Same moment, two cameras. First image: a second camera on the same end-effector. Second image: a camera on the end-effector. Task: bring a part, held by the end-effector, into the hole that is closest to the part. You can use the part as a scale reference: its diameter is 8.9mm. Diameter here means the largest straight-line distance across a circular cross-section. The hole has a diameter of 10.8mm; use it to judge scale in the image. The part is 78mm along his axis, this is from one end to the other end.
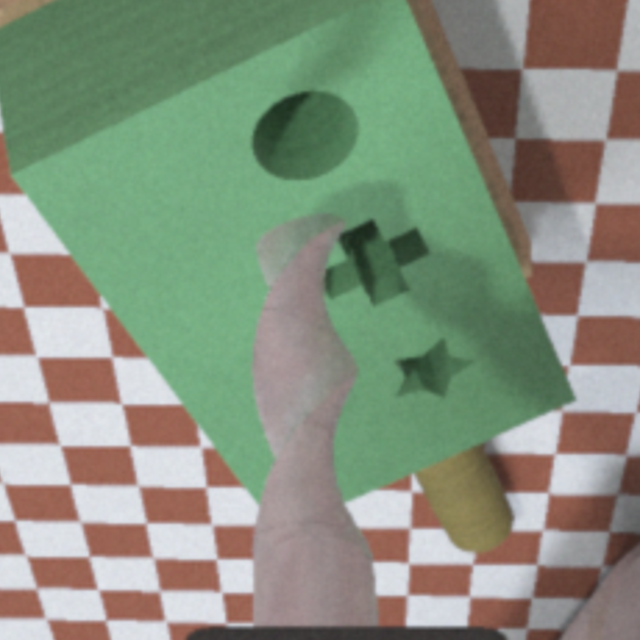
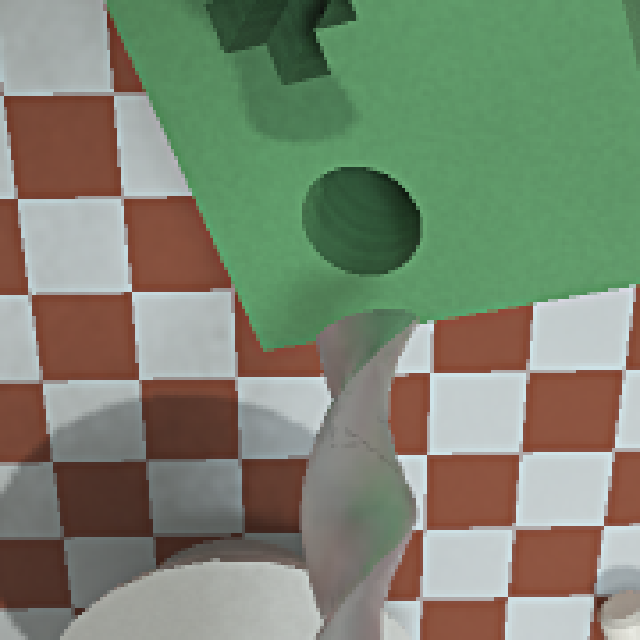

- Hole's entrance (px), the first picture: [305, 136]
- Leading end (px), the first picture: [299, 236]
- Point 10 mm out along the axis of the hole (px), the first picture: [329, 199]
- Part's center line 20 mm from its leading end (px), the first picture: [305, 372]
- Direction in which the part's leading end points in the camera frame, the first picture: [-0.05, -0.67, 0.74]
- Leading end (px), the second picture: [367, 330]
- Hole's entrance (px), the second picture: [361, 222]
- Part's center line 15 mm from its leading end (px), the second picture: [361, 465]
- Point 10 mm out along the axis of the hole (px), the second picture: [334, 287]
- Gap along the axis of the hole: 14.8 mm
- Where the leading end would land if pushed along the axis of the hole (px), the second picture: [404, 231]
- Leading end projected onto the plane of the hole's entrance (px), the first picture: [266, 140]

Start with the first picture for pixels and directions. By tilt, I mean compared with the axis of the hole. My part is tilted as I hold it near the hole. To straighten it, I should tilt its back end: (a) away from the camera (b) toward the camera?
a

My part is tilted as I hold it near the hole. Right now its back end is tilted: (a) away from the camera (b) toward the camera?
b

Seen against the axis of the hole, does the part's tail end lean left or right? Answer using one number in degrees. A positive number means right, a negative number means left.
-9

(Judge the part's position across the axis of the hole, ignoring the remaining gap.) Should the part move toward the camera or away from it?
away

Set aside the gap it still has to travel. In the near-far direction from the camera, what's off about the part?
It's too near the camera.

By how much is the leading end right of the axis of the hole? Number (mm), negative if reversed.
-3.7

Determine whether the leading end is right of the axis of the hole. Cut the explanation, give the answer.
No
